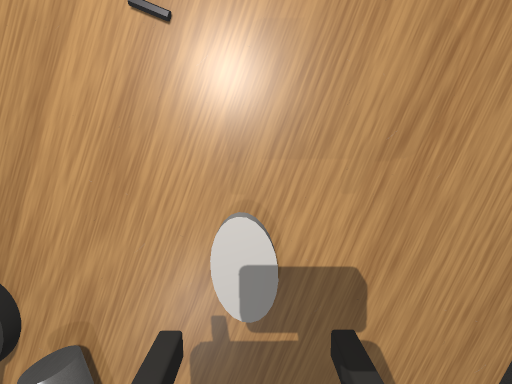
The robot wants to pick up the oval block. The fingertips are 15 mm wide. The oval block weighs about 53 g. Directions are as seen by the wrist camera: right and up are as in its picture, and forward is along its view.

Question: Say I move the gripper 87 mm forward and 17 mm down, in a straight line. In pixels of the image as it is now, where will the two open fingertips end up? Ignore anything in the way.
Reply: [212, 304] and [299, 303]

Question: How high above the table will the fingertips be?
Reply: 17 mm

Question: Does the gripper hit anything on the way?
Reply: No
